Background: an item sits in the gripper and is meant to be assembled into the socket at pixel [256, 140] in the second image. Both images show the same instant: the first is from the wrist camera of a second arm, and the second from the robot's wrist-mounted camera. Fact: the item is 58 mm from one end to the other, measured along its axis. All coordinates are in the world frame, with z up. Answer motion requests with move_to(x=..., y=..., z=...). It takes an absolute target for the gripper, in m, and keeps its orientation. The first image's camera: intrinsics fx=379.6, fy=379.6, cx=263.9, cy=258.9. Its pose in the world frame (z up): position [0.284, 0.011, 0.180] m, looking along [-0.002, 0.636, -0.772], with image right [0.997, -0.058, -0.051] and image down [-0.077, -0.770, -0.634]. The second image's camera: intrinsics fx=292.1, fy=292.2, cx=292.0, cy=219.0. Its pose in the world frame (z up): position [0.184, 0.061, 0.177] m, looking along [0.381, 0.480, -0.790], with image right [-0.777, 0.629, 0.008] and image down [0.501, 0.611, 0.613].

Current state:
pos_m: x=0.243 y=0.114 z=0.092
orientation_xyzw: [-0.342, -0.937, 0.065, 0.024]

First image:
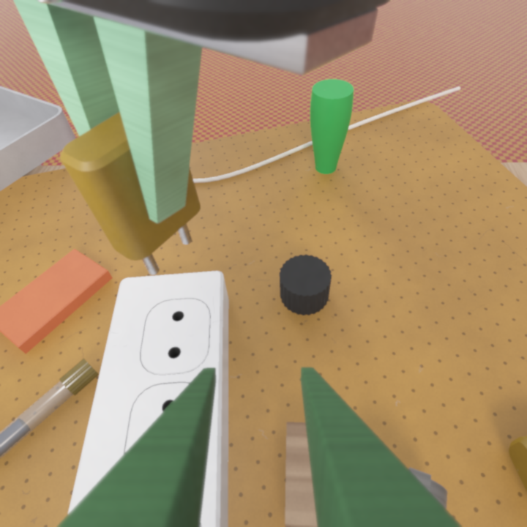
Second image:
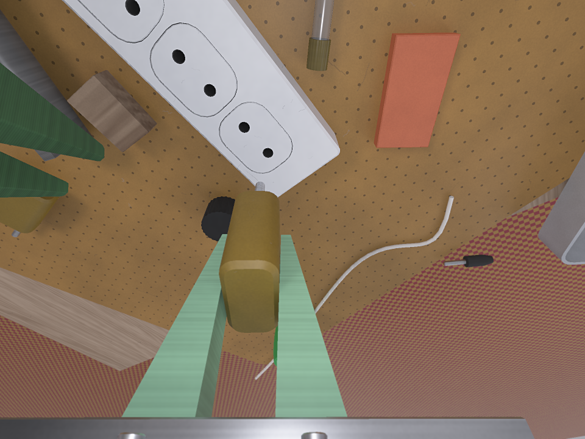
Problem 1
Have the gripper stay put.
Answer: move_to(x=0.243, y=0.114, z=0.092)

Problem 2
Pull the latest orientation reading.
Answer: [-0.342, -0.937, 0.065, 0.024]
